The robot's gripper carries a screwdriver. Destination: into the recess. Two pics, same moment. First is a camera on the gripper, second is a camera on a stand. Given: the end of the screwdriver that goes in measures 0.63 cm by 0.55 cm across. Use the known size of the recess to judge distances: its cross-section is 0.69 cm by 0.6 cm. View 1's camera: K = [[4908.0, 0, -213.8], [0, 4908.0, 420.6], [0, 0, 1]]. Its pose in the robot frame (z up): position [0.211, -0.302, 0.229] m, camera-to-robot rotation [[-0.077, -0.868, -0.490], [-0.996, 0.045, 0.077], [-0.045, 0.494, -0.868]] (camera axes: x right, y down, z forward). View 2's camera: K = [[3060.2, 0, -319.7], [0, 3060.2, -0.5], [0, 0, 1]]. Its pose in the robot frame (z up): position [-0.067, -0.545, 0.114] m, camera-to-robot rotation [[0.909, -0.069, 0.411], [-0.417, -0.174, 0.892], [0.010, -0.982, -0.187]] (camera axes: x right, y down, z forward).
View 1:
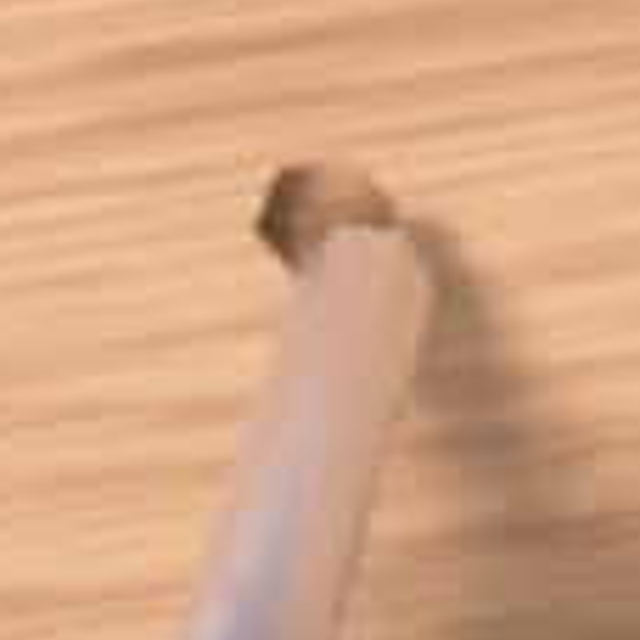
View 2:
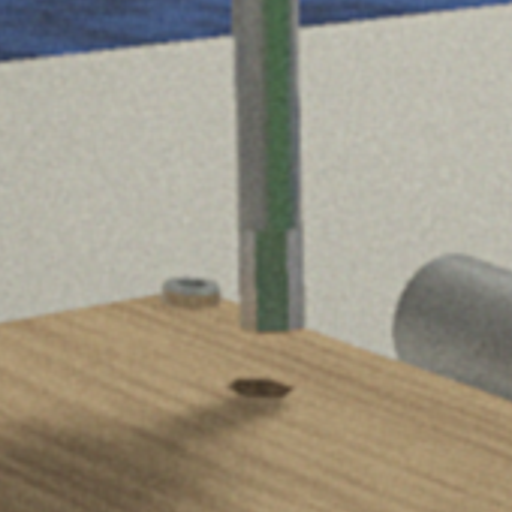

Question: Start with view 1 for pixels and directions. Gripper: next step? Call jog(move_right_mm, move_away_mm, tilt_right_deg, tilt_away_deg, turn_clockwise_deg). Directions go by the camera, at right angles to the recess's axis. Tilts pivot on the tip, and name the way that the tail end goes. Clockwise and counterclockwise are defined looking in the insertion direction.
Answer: jog(-1.6, -0.1, 10, 4, -12)
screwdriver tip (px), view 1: [366, 278]
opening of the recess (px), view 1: [324, 218]
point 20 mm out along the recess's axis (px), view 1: [347, 428]
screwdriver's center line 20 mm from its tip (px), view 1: [305, 478]
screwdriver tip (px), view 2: [272, 331]
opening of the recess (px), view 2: [260, 388]
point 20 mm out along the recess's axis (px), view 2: [269, 188]
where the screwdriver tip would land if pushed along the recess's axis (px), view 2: [269, 392]
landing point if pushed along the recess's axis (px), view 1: [359, 216]
